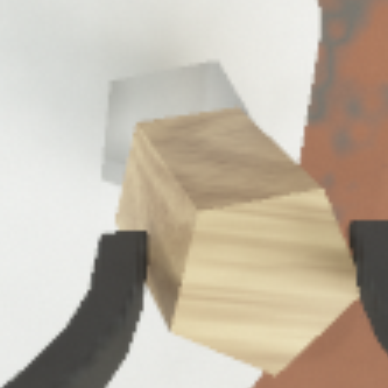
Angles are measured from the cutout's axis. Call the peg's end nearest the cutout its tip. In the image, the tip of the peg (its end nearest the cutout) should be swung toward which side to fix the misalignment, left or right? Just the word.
right

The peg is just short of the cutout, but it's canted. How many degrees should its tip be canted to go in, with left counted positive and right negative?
-11°

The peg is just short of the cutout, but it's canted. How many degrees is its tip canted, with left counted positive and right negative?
+11°

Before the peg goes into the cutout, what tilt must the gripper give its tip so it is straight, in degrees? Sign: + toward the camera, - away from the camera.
+4°

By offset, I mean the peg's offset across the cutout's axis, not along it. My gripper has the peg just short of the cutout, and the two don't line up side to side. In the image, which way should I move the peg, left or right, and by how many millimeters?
Left, 2.0 mm

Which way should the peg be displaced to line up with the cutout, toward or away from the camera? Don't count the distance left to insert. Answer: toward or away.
toward

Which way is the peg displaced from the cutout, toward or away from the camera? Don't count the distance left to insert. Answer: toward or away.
away

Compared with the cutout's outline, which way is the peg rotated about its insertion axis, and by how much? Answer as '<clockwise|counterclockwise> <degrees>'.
clockwise 7

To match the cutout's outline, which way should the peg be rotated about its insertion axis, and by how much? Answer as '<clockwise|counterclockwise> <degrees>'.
counterclockwise 7

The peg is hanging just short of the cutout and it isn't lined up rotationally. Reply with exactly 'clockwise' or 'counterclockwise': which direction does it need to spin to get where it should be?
counterclockwise
